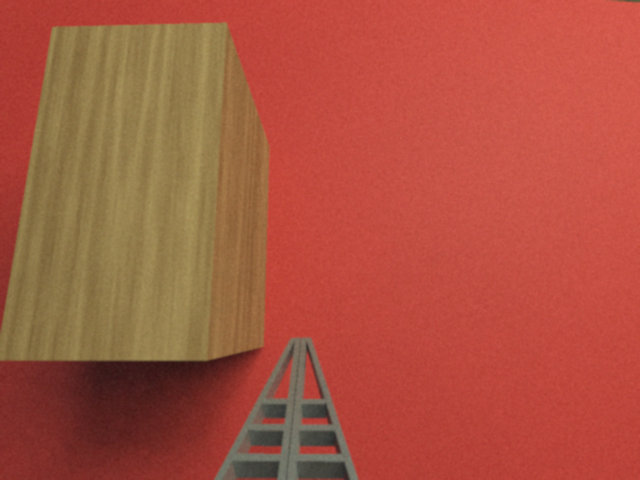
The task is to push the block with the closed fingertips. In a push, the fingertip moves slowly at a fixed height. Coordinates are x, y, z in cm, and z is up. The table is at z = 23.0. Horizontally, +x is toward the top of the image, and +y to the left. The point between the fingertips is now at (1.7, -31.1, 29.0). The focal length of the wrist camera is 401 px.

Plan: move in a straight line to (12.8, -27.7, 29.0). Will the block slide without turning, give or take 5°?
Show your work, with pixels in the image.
The push goes from (301, 342) to (216, 41).
In the image, it goes mostly up.
The center of mass is at (178, 217). Projected to the push's height, it's at (160, 204).
The push's line passes right of the center of mass.
Pushing up, right of the center of mass, turns it counterclockwise.
Answer: No
